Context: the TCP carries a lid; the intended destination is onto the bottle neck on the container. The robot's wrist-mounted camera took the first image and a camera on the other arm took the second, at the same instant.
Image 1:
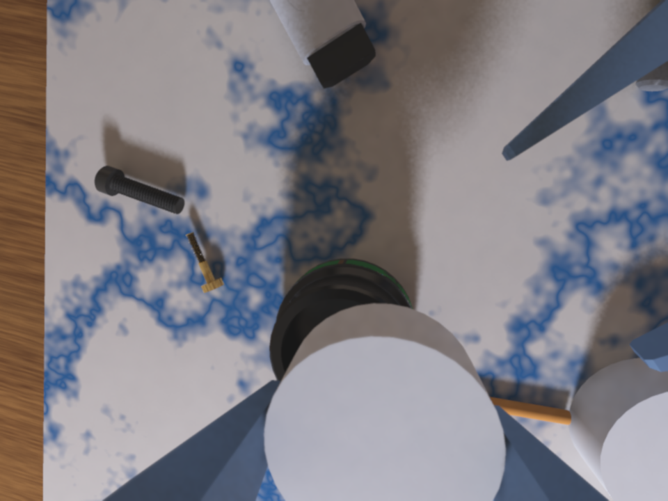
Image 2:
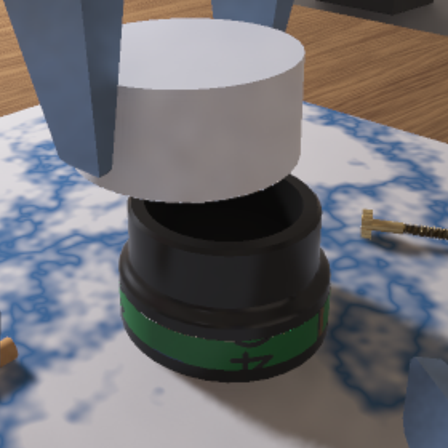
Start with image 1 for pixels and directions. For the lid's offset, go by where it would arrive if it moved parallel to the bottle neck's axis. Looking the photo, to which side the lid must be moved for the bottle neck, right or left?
Left
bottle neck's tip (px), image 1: [339, 356]
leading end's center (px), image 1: [380, 393]
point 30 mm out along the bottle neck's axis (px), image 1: [327, 401]
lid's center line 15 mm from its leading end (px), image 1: [380, 423]
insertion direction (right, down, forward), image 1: [0.13, -0.16, 0.98]
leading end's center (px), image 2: [182, 146]
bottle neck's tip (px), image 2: [222, 198]
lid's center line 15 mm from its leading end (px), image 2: [181, 90]
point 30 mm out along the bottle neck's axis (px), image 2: [222, 96]
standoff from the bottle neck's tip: 20.9 mm
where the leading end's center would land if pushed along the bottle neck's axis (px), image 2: [184, 219]
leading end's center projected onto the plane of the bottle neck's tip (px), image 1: [381, 363]
